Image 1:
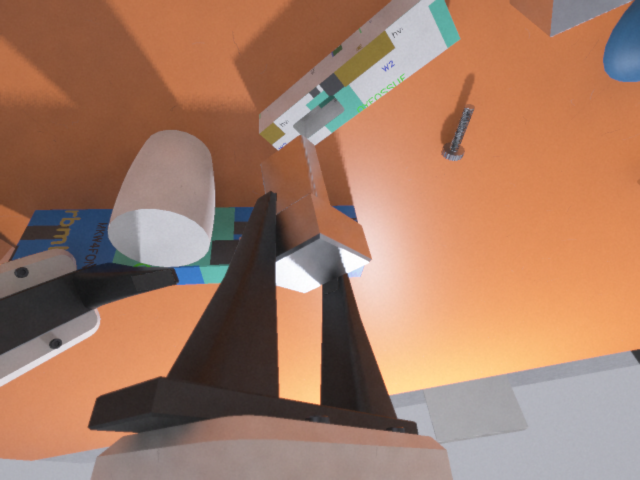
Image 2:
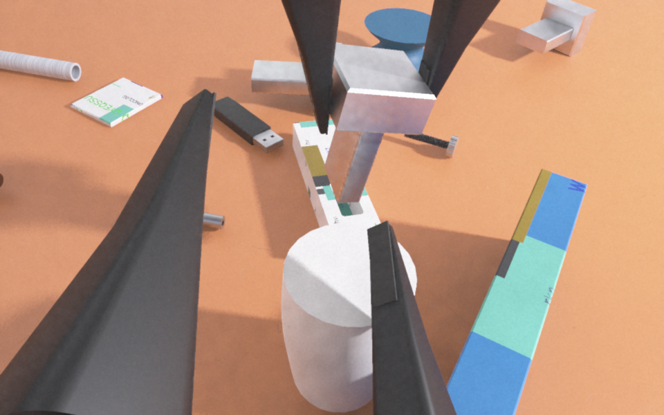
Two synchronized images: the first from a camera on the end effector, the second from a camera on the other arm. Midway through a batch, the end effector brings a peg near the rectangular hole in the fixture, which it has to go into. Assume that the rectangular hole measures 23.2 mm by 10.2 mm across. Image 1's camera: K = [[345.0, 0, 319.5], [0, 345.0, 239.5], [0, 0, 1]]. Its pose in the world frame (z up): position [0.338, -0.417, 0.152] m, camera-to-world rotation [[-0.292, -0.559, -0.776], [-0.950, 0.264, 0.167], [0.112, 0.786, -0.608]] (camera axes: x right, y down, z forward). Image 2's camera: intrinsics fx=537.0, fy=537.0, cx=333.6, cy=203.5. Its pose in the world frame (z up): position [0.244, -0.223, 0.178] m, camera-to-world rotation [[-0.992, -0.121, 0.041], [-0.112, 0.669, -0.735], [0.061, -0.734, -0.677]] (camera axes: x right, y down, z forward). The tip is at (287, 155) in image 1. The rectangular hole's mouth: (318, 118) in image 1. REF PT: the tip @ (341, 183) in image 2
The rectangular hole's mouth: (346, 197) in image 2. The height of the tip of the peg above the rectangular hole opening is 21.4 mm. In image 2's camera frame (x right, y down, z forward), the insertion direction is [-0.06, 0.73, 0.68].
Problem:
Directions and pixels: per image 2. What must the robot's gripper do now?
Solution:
Swing the peg's back end 10° to the left and 2° nearer to the camera, pivoting on its tip. Move the peg 2.7 mm to the right and 15.2 mm further from the camera. Then push it straight in.
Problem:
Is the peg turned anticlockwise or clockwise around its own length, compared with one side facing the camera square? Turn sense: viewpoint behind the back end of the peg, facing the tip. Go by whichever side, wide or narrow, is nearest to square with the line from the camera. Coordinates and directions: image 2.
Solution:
anticlockwise
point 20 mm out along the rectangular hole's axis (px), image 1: (323, 145)
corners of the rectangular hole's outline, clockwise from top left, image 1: (291, 126), (332, 93), (345, 110), (305, 140)
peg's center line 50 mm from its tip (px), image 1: (309, 263)
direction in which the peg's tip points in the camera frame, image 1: [-0.20, -0.86, 0.47]
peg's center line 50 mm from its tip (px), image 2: (377, 74)
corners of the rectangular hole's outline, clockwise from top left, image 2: (329, 182), (350, 180), (364, 213), (342, 216)
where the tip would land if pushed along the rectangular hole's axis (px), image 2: (338, 220)
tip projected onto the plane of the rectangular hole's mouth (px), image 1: (284, 125)
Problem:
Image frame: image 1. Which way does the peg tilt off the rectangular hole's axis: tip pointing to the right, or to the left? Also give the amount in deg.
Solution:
left, 5°
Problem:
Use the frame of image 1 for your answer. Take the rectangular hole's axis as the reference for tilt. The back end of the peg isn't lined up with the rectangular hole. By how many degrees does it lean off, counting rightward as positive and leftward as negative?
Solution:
+5°
